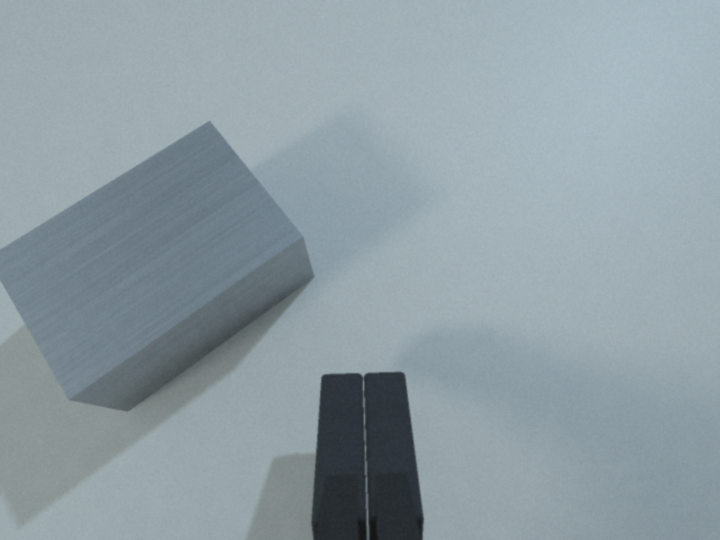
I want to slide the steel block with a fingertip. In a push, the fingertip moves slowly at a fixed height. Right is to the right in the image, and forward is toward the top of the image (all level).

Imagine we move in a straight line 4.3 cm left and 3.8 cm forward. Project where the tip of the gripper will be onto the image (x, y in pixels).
[207, 248]

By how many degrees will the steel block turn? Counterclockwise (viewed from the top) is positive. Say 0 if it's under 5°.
19

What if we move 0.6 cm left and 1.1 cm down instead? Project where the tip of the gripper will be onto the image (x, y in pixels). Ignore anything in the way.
[342, 391]

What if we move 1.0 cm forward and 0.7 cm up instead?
[363, 342]
